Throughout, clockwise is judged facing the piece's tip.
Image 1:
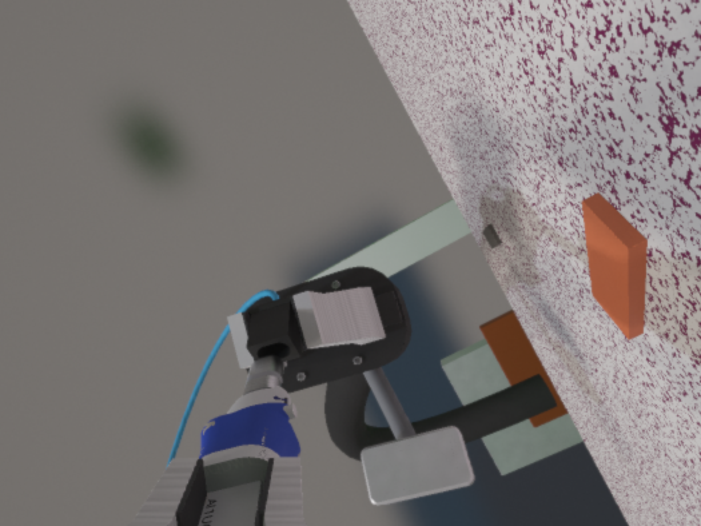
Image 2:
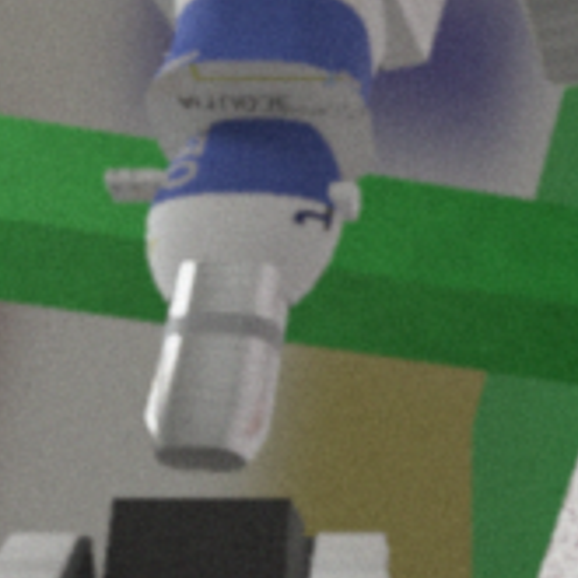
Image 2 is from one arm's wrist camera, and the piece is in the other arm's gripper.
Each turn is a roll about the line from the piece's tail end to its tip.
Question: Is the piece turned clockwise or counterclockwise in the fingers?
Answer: clockwise
